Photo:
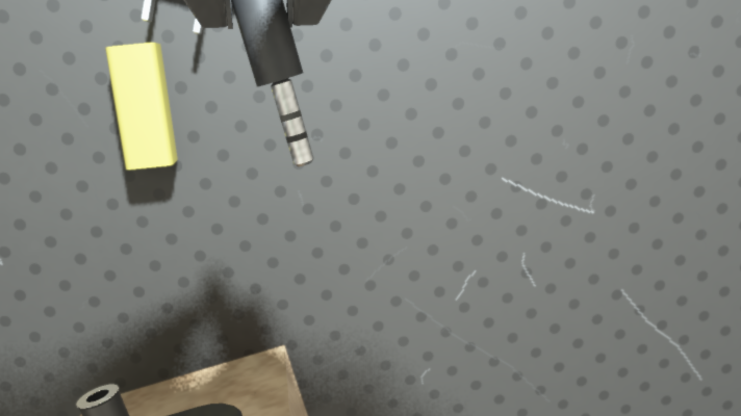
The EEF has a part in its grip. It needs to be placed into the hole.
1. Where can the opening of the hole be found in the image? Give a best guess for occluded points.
(97, 396)

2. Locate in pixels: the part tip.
(304, 164)

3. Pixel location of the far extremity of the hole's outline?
(98, 391)

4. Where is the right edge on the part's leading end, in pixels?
(311, 162)

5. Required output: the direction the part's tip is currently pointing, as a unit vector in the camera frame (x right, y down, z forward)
[0.28, 0.92, 0.28]

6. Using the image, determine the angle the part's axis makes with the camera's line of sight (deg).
81

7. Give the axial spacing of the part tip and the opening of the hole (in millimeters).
24.9

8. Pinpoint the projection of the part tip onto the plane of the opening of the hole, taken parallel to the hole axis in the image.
(344, 299)

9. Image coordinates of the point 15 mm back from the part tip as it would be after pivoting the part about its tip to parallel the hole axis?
(277, 73)

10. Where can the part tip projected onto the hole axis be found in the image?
(37, 256)

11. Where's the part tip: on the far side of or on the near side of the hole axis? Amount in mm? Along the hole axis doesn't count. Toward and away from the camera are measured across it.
1.8 mm to the far side

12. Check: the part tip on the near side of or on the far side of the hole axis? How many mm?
1.8 mm to the far side

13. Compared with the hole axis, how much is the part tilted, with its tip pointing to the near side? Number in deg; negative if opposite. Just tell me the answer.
0

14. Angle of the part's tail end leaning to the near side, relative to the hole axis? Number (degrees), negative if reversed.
0

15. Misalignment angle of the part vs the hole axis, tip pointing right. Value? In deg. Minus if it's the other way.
0
